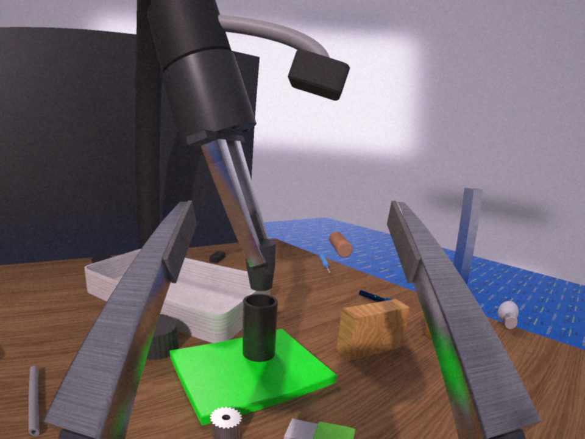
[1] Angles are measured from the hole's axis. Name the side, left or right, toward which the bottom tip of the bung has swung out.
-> right
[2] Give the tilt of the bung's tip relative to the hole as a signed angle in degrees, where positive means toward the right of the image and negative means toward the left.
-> +4°
